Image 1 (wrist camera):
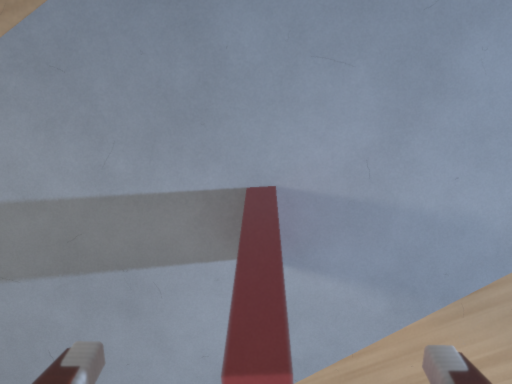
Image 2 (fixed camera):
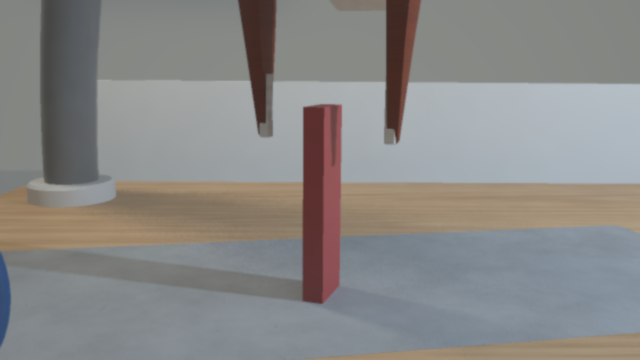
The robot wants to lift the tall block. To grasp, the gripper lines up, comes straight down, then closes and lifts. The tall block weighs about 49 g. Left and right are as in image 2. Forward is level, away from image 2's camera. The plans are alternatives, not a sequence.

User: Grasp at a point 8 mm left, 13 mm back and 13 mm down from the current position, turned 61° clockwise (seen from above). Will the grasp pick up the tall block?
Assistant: No

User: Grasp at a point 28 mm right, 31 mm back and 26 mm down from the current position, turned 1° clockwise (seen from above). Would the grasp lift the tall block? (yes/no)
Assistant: no

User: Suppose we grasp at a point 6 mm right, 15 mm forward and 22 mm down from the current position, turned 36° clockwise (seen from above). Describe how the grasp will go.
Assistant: A finger catches its edge, and pushes it aside.

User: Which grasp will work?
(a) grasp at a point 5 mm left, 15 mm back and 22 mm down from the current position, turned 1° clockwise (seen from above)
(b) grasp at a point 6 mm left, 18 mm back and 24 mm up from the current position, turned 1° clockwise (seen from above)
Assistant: (a)
